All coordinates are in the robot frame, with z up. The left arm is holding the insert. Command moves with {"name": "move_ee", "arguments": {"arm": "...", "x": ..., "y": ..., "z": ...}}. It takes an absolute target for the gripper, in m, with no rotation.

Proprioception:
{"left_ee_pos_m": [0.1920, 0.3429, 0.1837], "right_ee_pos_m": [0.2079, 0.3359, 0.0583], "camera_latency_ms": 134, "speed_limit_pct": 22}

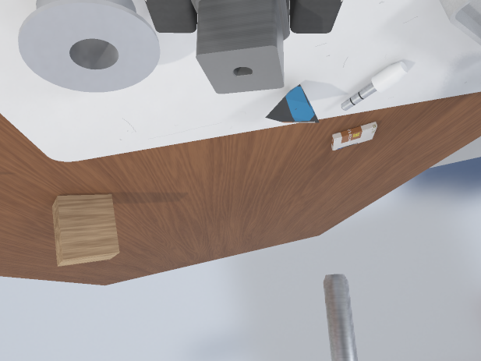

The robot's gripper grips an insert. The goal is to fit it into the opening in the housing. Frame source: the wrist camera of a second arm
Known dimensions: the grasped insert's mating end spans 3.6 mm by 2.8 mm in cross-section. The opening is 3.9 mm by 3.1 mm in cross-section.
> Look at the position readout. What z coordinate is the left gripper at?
0.1837 m

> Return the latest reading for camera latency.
134 ms
